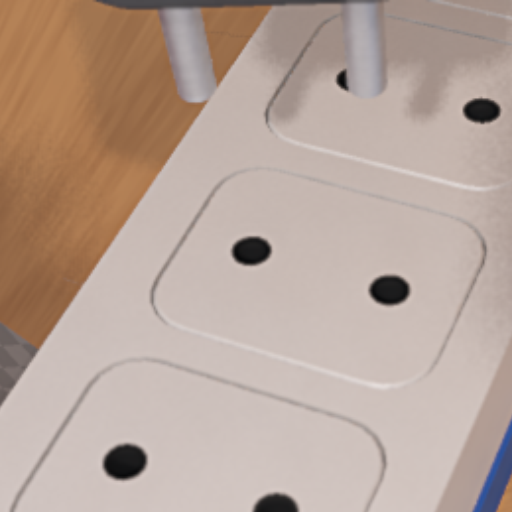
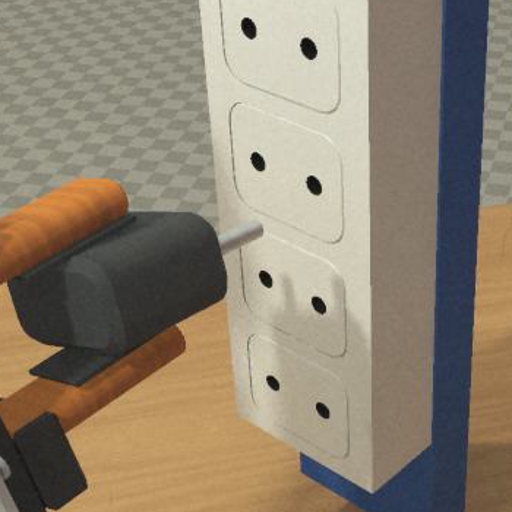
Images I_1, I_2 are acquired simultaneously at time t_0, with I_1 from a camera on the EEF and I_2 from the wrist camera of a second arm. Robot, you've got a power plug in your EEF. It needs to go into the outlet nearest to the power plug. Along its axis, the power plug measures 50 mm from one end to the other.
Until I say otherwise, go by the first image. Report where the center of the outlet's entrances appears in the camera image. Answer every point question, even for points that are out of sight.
(319,270)
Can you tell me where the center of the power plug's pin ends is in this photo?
(282,89)
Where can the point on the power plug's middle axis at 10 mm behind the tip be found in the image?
(270,11)
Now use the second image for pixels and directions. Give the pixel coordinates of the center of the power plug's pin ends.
(230,227)
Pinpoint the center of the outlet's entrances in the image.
(285,173)
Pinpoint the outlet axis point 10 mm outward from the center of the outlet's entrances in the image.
(256,188)
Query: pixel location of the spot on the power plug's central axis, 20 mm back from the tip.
(165,256)
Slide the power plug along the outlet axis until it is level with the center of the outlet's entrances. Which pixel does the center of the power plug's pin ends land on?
(299,188)
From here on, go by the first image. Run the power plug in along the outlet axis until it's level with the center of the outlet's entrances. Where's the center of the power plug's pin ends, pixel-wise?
(295,246)
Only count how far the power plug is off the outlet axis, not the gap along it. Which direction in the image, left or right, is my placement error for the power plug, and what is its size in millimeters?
Left, 3 mm
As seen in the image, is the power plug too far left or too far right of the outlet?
Too far left
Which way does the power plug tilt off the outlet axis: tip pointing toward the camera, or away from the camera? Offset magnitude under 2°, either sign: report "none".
away
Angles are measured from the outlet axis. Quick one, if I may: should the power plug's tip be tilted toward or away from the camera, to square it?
Toward
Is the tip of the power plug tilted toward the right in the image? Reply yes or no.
yes
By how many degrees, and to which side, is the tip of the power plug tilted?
3° to the right
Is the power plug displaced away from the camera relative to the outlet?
Yes
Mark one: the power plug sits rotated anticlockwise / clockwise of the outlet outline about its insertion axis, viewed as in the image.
anticlockwise
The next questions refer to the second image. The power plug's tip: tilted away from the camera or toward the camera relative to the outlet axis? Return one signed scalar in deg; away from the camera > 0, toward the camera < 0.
4
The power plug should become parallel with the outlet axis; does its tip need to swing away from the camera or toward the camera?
toward
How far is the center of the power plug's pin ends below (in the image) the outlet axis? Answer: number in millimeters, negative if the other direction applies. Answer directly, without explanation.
5
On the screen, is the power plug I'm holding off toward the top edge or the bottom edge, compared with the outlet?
bottom
